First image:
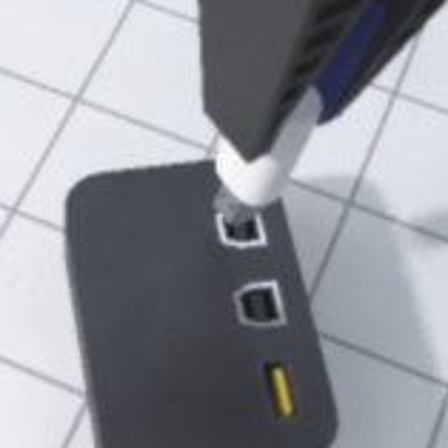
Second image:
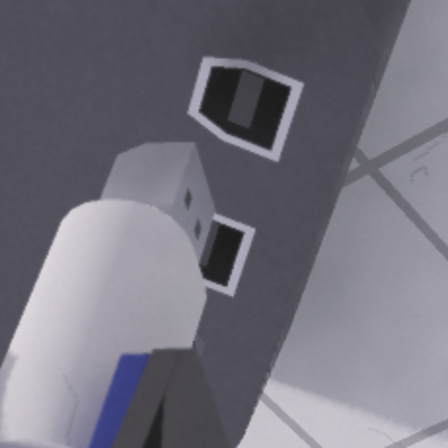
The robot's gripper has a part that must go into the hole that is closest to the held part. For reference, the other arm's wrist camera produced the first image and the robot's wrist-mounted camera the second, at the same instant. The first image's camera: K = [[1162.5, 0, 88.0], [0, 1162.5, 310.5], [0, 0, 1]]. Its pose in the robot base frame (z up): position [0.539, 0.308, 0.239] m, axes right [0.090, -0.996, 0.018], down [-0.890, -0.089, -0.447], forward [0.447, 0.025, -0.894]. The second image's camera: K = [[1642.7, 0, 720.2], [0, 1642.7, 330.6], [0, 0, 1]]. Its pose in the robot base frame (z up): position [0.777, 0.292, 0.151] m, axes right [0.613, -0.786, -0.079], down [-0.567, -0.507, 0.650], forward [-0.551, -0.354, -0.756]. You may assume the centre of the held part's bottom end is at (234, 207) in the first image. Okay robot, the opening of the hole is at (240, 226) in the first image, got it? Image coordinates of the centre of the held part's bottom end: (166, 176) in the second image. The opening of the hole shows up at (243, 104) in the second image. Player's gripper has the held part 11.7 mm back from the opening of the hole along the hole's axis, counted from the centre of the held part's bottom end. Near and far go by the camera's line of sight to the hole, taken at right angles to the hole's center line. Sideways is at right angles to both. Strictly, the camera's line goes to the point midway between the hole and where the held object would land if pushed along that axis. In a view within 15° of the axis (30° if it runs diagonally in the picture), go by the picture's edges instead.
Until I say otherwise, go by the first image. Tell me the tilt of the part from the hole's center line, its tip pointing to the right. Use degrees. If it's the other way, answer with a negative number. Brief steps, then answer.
Tip at (234, 207)
10 mm back along its center line: (246, 181)
If it were straight, that would be at (241, 181)
The difference has a component of 5.3 px to the right
At about 4.96 px/mm, that's 5.3 / 4.96 = 1.1 mm
Its rear end leans asin(1.1 / 10) = 6° that way, so its tip points to the left
Final answer: -6
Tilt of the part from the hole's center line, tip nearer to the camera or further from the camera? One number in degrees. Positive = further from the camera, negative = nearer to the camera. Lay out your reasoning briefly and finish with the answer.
Tip at (234, 207)
10 mm back along its center line: (246, 181)
If it were straight, that would be at (241, 181)
The difference has a component of 1.6 px further from the camera
At about 4.14 px/mm, that's 1.6 / 4.14 = 0.4 mm
Its rear end leans asin(0.4 / 10) = 2° that way, so its tip points nearer to the camera
Final answer: -2
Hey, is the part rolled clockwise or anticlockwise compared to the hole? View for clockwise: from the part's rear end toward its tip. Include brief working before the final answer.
Across its tip, its midline runs from (223, 193) to (246, 222)
Matched to the hole, that would run from (230, 191) to (238, 224)
So it's rolled about 26° anticlockwise
Final answer: Anticlockwise
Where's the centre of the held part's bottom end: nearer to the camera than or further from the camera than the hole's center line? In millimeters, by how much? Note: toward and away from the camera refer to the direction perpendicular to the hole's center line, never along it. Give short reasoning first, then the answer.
The first image: tip at (234, 207), hole at (240, 226)
The second image: tip at (166, 176), hole at (243, 104)
Let g be the gap along the axis, d the offset away from the first image's camera, and s the offset to the right in the first image
s ≈ -2.2 mm
In the first image it looks 3.4 mm out along the axis: 0.53 g + 0.85 d + 0.01 s = 3.4
In the second image it looks 9.2 mm out along the axis: 0.62 g - 0.76 d + 0.2 s = 9.2
Solving: g = 11.6 mm, d = -3.2 mm
Final answer: 3.2 mm nearer
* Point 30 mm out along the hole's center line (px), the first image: (260, 148)
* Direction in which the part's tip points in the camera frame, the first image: [-0.13, 0.45, 0.88]
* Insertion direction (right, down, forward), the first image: [-0.02, 0.45, 0.89]
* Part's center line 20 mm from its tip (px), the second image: (112, 325)
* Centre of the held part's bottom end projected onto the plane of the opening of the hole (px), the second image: (206, 107)
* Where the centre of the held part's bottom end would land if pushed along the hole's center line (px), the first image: (227, 235)
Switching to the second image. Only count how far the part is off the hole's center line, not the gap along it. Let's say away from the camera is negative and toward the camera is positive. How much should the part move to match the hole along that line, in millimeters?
+2.5 mm
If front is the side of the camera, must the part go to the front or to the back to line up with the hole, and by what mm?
To the front, 2.5 mm.
